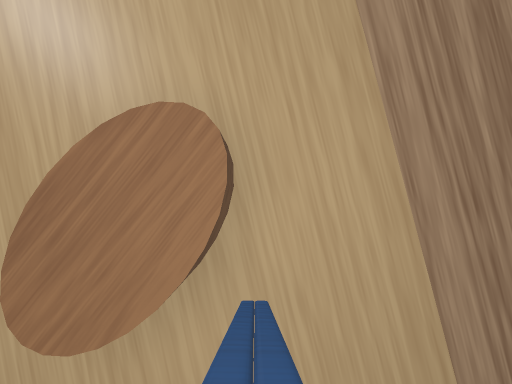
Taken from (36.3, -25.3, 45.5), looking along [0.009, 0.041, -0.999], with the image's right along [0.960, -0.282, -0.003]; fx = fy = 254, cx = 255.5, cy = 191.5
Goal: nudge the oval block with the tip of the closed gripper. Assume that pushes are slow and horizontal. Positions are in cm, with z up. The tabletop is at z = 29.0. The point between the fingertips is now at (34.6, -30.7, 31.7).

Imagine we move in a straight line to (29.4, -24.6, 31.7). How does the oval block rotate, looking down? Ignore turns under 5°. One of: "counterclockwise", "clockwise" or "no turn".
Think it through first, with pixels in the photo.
The push goes from (254, 308) to (129, 225).
In the photo, it goes mostly left.
The center of mass is at (133, 223). Projected to the push's height, it's at (125, 224).
The push's line passes through the center of mass.
Pushing left, through the center of mass, slides it with almost no turn.
Answer: no turn
